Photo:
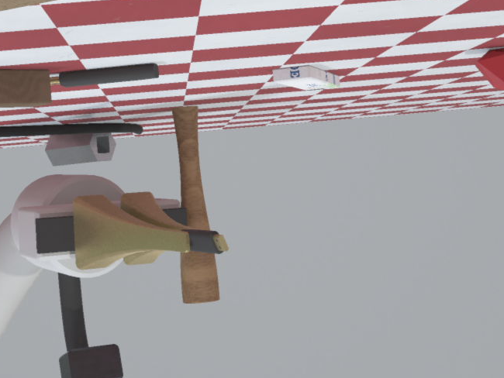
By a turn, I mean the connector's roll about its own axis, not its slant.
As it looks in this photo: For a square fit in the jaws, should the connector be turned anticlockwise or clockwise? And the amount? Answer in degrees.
22.7° clockwise
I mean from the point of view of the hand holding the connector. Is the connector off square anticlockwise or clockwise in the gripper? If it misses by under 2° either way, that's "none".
clockwise
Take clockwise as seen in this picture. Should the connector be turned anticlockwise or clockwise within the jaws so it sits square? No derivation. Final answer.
clockwise
